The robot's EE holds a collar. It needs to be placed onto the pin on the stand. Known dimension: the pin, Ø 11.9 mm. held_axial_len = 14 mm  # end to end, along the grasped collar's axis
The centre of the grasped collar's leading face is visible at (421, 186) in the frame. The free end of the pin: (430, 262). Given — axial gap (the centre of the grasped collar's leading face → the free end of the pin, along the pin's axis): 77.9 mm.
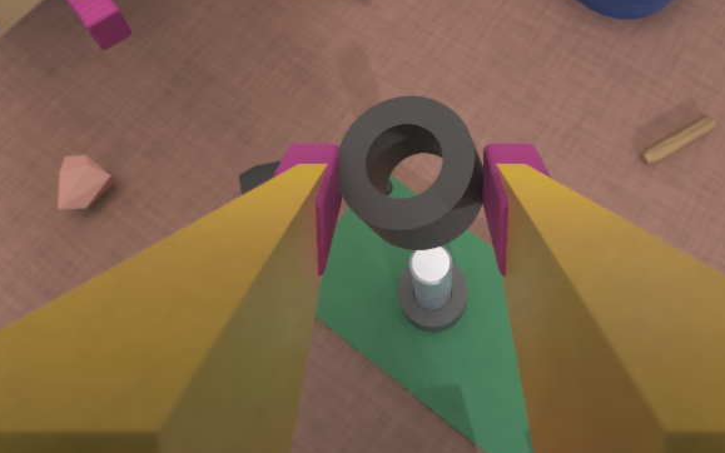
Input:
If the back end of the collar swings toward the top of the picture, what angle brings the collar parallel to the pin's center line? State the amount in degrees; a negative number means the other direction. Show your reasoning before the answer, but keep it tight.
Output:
Leading end at (421, 186)
10 mm back along its center line: (408, 167)
If it were straight, that would be at (420, 167)
The difference has a component of 0.0 px toward the bottom of the picture
At about 5.76 px/mm, that's 0.0 / 5.76 = 0.0 mm
Its back end leans asin(0.0 / 10) = 0° that way
Answer: 0
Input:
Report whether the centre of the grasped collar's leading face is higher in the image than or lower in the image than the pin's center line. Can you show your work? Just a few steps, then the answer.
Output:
Leading end at (421, 186), pin at (430, 262)
Gap along the axis ≈ 77.9 mm
Pushed straight on, it lands at (429, 278)
Its miss has a component of 16.1 px toward the bottom of the picture
Scale that way ≈ 3.64 px/mm
Offset = 16.1 / 3.64 = 4.4 mm
Answer: Lower
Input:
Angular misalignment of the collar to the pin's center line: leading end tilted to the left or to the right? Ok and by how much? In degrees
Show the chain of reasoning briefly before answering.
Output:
Leading end at (421, 186)
10 mm back along its center line: (408, 167)
If it were straight, that would be at (420, 167)
The difference has a component of 11.4 px to the left
At about 6.12 px/mm, that's 11.4 / 6.12 = 1.9 mm
Its back end leans asin(1.9 / 10) = 11° that way, so its leading end points to the right
Answer: Right, 11 degrees
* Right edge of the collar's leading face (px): (486, 182)
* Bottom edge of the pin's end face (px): (431, 281)
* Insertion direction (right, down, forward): [0.04, 0.40, 0.92]
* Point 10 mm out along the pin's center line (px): (430, 254)
